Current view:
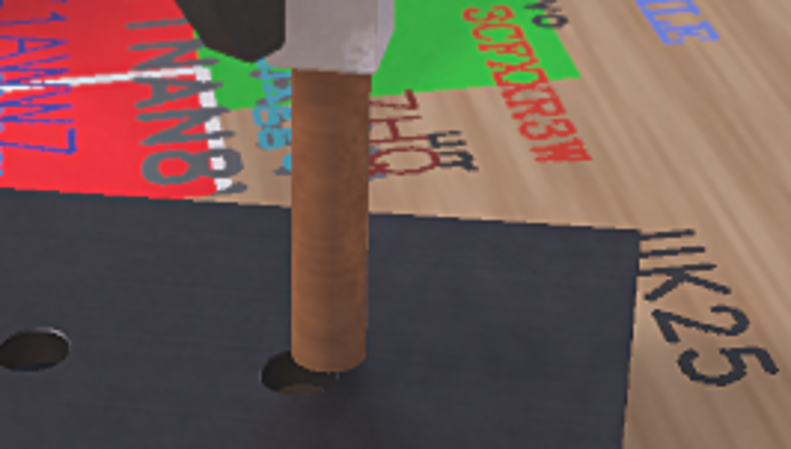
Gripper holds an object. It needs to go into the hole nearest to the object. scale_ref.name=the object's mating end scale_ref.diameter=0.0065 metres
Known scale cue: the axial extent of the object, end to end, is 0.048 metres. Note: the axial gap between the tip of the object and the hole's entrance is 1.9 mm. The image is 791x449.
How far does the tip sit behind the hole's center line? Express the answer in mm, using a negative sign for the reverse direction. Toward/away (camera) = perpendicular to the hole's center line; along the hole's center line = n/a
0.1
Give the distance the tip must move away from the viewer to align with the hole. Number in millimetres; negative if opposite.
-0.1
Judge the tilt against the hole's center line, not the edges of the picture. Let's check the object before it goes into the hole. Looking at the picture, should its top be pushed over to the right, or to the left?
Left
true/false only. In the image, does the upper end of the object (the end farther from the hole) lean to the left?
false
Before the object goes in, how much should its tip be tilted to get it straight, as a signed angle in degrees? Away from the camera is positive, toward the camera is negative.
+3°
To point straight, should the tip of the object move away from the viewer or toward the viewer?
away
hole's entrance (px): (299, 372)
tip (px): (328, 352)
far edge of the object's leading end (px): (327, 333)
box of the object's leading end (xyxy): [291, 333, 365, 372]
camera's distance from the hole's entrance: 17.1 cm
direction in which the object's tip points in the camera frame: [0.01, 0.88, 0.47]
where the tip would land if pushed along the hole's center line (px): (329, 370)
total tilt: 3°
